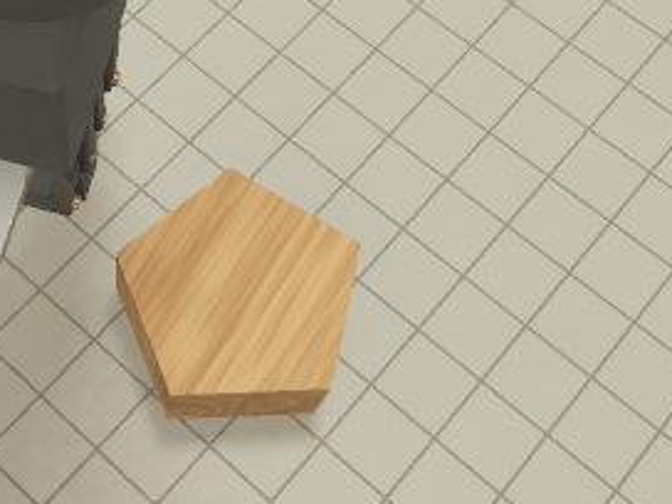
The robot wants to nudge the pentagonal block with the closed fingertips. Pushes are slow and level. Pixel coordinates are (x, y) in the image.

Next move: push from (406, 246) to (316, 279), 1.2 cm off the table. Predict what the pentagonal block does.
It slides along with almost no turn.
